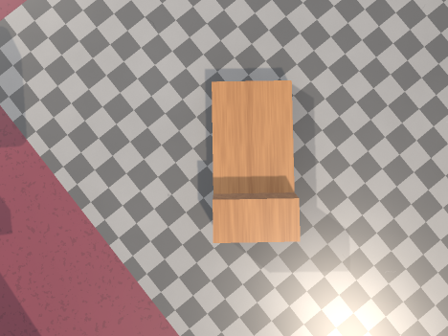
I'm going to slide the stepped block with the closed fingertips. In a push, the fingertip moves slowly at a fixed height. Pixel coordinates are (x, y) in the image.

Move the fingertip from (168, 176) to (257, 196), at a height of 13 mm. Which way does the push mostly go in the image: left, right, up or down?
right

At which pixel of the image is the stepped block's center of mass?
(253, 169)

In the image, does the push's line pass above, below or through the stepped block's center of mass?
Below it

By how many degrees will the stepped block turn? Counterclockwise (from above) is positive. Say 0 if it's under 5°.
33
